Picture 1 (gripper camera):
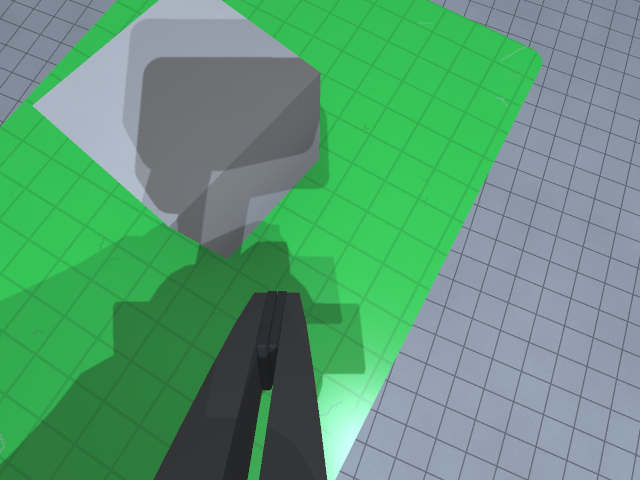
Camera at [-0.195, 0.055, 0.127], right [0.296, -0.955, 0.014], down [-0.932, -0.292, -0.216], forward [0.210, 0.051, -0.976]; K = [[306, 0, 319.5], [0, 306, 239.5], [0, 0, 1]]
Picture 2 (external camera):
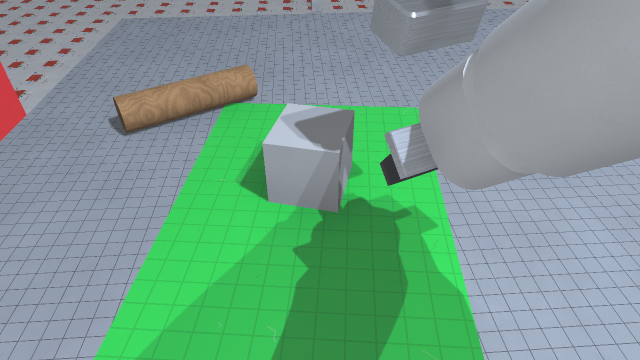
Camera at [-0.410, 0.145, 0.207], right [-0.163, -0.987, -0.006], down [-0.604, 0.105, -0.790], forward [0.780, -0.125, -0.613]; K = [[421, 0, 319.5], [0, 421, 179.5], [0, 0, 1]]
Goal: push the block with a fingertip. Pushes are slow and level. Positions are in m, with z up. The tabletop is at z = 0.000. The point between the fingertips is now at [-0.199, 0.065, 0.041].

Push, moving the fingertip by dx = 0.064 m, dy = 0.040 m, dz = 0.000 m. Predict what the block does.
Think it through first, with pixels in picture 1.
The push goes from [279, 311] to [227, 80].
In picture 1, it goes mostly up.
The center of mass is at [210, 139]. Projected to the push's height, it's at [195, 113].
The push's line passes right of the center of mass.
Pushing up, right of the center of mass, turns it counterclockwise.
Answer: It slides, and turns counterclockwise by about 25° (seen from above).

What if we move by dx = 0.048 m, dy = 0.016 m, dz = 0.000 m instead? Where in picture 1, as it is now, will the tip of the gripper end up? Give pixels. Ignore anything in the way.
[280, 145]
